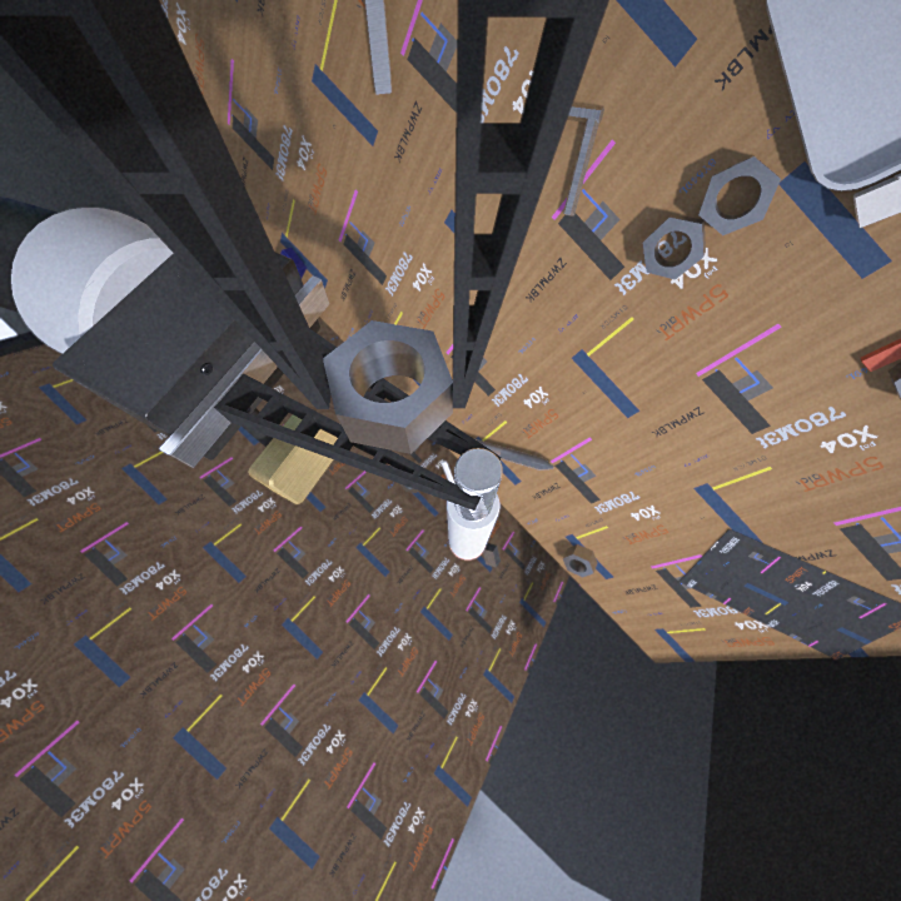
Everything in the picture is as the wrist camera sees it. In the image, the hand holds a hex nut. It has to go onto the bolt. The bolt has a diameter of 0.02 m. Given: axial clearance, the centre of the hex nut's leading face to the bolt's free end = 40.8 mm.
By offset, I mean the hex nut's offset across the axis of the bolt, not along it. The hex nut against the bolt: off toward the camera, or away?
away
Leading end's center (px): (395, 402)
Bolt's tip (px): (478, 469)
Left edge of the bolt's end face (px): (456, 470)
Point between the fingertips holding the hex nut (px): (391, 393)
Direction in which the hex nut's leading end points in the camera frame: [0.00, 0.41, 0.91]
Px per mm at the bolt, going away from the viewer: 2.3
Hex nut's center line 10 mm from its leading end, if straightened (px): (390, 384)
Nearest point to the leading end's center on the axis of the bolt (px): (486, 421)
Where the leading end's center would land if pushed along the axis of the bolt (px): (408, 454)
